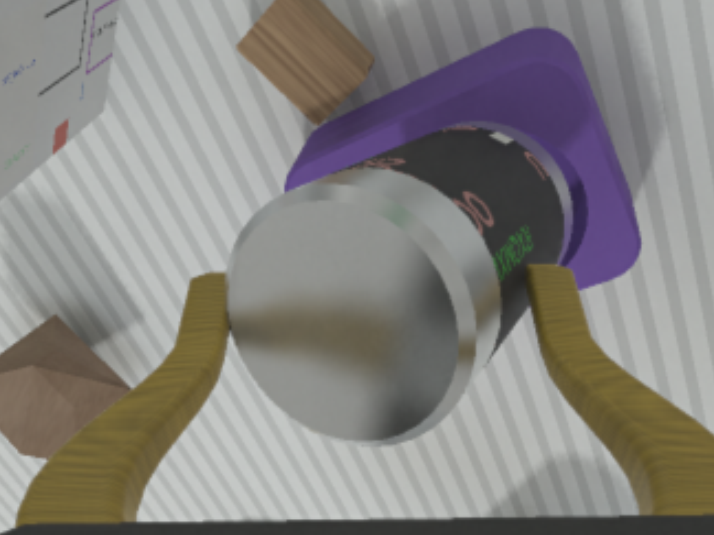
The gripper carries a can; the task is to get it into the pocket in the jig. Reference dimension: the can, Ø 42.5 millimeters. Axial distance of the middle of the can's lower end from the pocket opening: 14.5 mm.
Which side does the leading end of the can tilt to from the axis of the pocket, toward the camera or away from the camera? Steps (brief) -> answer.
Leading end at (480, 214)
50 mm back along its center line: (398, 278)
If it were straight, that would be at (466, 345)
The difference has a component of 51.1 px toward the camera
At about 4.6 px/mm, that's 51.1 / 4.6 = 11.1 mm
Its back end leans asin(11.1 / 50) = 13° that way, so its leading end points away from the camera
Final answer: Away
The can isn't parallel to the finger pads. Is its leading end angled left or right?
Right
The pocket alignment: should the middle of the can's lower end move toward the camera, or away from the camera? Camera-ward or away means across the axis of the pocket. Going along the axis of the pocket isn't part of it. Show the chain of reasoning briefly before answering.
Leading end at (480, 214), pocket at (487, 218)
Gap along the axis ≈ 14.5 mm
Pushed straight in, it lands at (483, 186)
Its miss has a component of 31.2 px toward the camera
Scale that way ≈ 3.66 px/mm
Offset = 31.2 / 3.66 = 8.5 mm
Final answer: Away
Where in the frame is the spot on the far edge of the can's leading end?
(468, 291)
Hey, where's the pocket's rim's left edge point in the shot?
(391, 211)
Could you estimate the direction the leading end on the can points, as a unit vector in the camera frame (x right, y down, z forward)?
[0.42, -0.34, 0.84]
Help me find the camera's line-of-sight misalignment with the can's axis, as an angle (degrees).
21
